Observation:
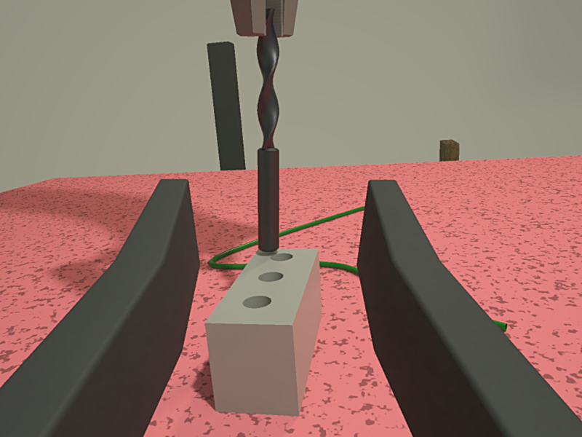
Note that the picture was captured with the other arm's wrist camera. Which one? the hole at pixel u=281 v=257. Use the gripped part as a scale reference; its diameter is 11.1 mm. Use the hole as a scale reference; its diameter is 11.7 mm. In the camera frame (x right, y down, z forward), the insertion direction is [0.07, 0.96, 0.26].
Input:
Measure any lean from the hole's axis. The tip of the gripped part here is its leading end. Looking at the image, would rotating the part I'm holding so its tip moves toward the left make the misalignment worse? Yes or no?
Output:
Yes
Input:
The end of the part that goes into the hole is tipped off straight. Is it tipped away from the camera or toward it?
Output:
toward
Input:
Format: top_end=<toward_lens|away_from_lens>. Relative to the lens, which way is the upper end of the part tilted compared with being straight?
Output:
top_end=away_from_lens
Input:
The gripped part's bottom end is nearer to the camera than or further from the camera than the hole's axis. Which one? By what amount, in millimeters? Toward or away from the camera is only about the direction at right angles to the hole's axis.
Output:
7.0 mm further
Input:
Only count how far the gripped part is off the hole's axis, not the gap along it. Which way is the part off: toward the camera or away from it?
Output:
Away from the camera, 7.0 mm.
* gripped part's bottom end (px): (268, 249)
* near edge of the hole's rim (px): (282, 260)
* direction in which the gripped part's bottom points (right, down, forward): [-0.01, 0.98, 0.19]
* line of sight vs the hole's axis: 70.4°
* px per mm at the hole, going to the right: 2.0
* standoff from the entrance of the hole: 2.1 mm
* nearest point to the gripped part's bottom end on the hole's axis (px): (281, 253)
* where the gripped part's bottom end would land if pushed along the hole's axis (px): (268, 253)
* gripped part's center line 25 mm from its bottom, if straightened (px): (264, 203)
